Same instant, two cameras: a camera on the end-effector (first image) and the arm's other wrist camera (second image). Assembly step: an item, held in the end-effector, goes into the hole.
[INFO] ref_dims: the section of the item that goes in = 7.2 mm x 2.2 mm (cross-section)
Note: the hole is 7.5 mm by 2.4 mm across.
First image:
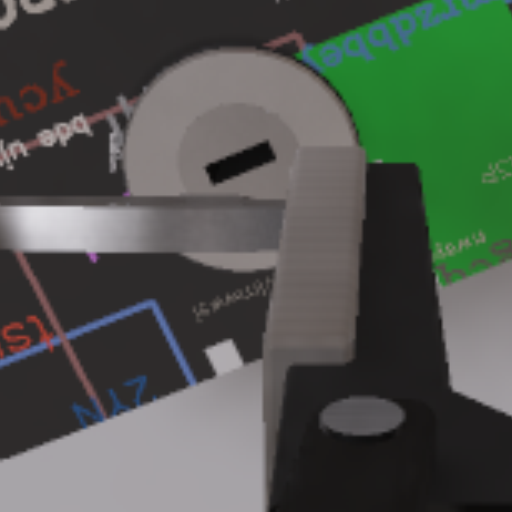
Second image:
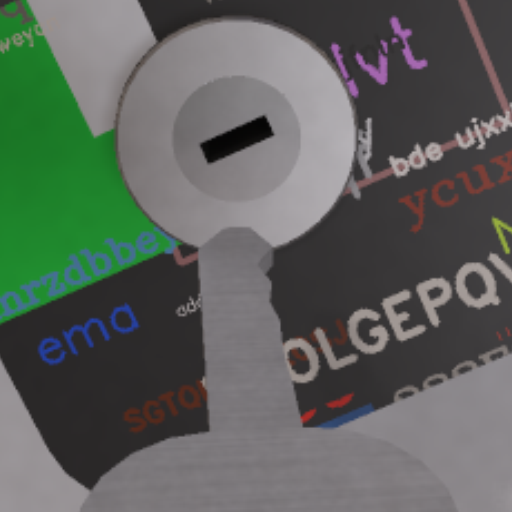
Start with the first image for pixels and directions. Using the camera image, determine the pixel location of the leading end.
(216, 205)

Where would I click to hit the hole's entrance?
(240, 162)

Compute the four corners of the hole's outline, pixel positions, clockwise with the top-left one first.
(203, 166), (267, 139), (277, 159), (213, 185)

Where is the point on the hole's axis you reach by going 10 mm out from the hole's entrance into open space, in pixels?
(229, 199)

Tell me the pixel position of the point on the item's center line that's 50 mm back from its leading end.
(97, 227)

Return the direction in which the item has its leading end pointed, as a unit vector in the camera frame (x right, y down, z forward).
[0.08, 0.13, 0.99]

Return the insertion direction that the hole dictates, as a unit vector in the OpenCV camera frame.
[0.03, -0.23, 0.97]

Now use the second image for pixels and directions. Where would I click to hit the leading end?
(236, 237)

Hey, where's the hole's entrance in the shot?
(236, 139)

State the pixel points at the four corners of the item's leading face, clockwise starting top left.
(224, 227), (249, 226), (248, 246), (224, 247)

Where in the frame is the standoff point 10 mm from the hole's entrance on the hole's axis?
(237, 161)

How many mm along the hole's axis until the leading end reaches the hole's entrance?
22 mm

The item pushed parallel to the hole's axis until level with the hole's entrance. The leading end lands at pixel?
(234, 180)

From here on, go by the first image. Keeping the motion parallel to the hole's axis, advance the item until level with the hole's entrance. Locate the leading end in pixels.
(241, 124)

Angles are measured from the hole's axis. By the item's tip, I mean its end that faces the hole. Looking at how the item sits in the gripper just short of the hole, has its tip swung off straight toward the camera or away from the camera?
Its tip has swung 19° away from the camera.

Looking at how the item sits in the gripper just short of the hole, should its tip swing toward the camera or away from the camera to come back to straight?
Its tip should swing 19° toward the camera.

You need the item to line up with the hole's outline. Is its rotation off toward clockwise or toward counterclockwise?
It's off toward clockwise.

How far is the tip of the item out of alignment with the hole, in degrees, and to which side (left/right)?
9 degrees, right

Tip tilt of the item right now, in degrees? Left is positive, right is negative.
-9°

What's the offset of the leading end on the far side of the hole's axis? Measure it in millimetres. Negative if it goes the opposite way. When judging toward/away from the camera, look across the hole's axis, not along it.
-4

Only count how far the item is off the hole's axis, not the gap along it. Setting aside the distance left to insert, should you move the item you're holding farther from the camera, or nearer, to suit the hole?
Farther
